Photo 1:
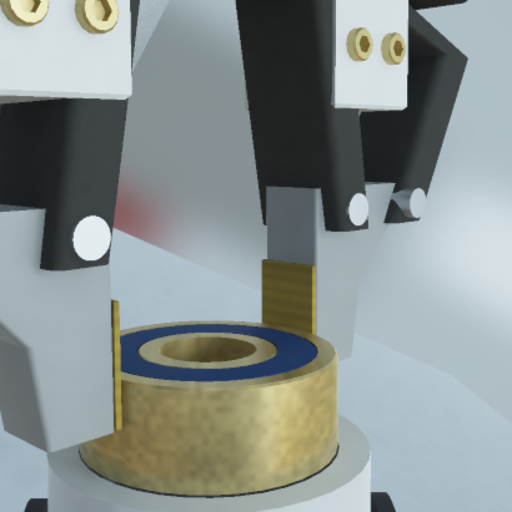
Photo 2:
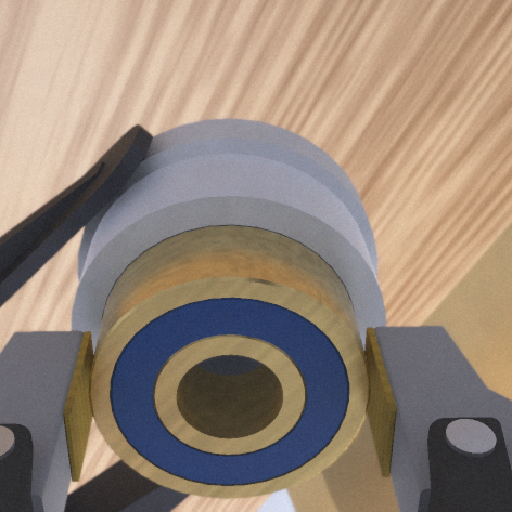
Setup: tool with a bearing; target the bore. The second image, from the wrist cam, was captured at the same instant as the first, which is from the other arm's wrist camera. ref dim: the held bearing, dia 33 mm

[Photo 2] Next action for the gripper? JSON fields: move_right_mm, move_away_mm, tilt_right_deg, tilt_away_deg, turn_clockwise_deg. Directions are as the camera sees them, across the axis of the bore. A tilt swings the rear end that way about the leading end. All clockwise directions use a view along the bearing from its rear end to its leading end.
{"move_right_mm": 0.0, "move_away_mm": 0.1, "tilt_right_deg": 0, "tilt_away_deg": 0, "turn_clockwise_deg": 0}
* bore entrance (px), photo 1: x=208, y=440
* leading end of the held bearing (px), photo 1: x=208, y=438
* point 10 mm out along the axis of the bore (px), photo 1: x=208, y=364
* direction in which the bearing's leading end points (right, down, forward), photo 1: [0.01, 1.00, 0.09]
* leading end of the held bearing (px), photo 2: x=228, y=337
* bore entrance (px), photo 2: x=228, y=336
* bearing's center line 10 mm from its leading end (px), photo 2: x=229, y=387
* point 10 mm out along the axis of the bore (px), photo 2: x=229, y=386
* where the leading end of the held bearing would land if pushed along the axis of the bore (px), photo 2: x=228, y=336
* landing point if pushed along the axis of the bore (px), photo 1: x=208, y=440
